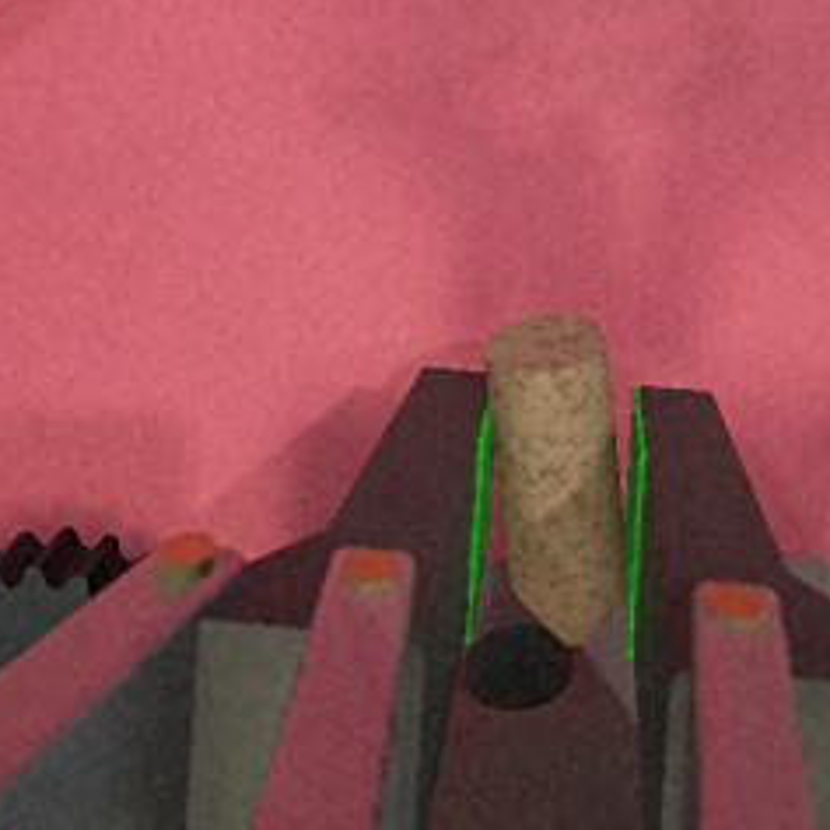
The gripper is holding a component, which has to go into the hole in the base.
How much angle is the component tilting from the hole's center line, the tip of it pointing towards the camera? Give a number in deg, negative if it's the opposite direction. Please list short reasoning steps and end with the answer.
If it were straight, the component would be seen about 52° from end-on
It's seen about 49° from end-on
Its back end leans 52 - 49 = 3° closer to the camera, so its tip points farther from the camera
Final answer: -3
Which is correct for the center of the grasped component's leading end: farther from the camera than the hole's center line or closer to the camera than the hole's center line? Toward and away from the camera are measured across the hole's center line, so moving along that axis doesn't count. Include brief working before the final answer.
Tip at (575, 633), hole at (518, 658)
Gap along the axis ≈ 8.5 mm
Pushed straight in, it lands at (578, 695)
Its miss has a component of 42.8 px closer to the camera
Scale that way ≈ 6.01 px/mm
Offset = 42.8 / 6.01 = 7.1 mm
Final answer: Closer
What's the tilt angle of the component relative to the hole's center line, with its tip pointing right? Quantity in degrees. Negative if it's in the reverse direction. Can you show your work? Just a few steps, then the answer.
Tip at (575, 633)
30 mm back along its center line: (552, 415)
If it were straight, that would be at (562, 408)
The difference has a component of 10.5 px left
At about 8.0 px/mm, that's 10.5 / 8.0 = 1.3 mm
Its back end leans asin(1.3 / 30) = 2° that way, so its tip points right
Final answer: +2
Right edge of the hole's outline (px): (573, 653)
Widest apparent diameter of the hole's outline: 113 px
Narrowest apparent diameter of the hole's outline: 86 px
